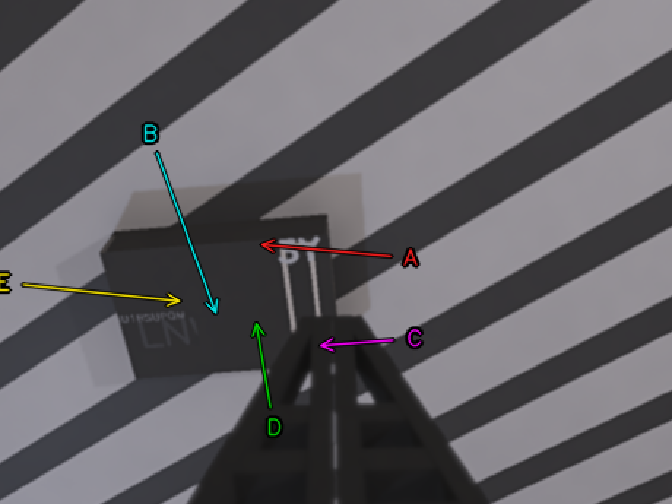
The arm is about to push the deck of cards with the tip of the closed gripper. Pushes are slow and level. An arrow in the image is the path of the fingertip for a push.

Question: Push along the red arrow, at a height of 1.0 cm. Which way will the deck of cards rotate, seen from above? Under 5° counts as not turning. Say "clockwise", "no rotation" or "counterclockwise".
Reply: counterclockwise
